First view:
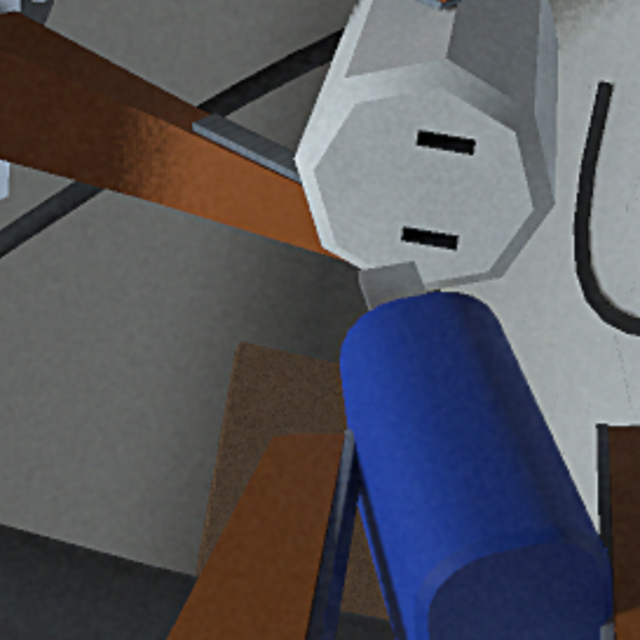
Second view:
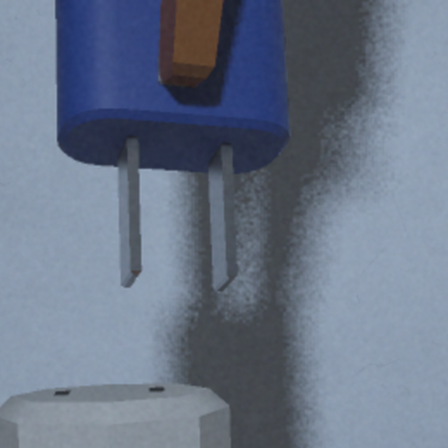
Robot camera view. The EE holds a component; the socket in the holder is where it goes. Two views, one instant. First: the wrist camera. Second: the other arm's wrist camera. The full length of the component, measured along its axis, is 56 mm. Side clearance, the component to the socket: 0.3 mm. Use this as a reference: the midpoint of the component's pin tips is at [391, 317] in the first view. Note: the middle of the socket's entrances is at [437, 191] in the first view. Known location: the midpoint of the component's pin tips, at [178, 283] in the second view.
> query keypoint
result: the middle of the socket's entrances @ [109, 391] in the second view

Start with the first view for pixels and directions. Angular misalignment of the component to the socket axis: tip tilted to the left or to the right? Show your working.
Tip at [391, 317]
50 mm back along its center line: [503, 630]
If it were straight, that would be at [328, 617]
The difference has a component of 175.9 px to the right
At about 11.77 px/mm, that's 175.9 / 11.77 = 14.9 mm
Its tail end leans asin(14.9 / 50) = 17° that way, so its tip points to the left
Final answer: left
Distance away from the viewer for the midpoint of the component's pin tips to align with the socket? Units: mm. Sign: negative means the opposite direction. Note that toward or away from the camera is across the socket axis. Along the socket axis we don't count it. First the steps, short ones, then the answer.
The first view: tip at [391, 317], socket at [437, 191]
The second view: tip at [178, 283], socket at [109, 391]
Let g be the gap along the axis, d the offset away from the first view's camera, and s the offset to the right in the first view
s ≈ -2.5 mm
In the first view it looks 14.9 mm out along the axis: 0.44 g + 0.9 d + 0.01 s = 14.9
In the second view it looks 13.7 mm out along the axis: 1.0 g - 0.01 d + 0.09 s = 13.7
Solving: g = 14.0 mm, d = 9.7 mm
Final answer: -9.7
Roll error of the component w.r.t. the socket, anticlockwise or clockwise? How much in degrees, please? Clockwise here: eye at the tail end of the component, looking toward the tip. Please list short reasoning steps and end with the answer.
Across its tip, its midline runs from [363, 322] to [418, 312]
Matched to the socket, that would run from [363, 316] to [418, 317]
So it's rolled about 13° anticlockwise
Final answer: 13° anticlockwise
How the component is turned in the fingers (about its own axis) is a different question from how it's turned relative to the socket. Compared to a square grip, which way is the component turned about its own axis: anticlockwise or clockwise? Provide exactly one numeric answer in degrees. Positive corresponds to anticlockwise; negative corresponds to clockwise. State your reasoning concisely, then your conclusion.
Across its tip, its midline runs from [363, 322] to [418, 312]
Square in the fingers, that would run from [363, 322] to [418, 311]
So it's rolled about 1° clockwise
Final answer: -1
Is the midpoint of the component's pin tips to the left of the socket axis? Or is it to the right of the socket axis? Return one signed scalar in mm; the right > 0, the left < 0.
-2.5
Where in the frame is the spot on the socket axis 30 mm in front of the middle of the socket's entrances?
[414, 319]
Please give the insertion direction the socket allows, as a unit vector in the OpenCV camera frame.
[0.01, -0.48, 0.87]
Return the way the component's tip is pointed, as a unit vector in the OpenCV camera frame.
[-0.28, -0.52, 0.81]
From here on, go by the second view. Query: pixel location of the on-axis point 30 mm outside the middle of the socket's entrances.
[99, 163]
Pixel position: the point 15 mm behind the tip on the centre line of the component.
[175, 175]
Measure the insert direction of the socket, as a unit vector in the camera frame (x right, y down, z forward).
[0.04, 0.99, 0.11]
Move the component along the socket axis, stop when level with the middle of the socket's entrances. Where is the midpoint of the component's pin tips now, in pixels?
[182, 390]
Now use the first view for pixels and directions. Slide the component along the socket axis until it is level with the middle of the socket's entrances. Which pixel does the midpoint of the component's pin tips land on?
[403, 258]
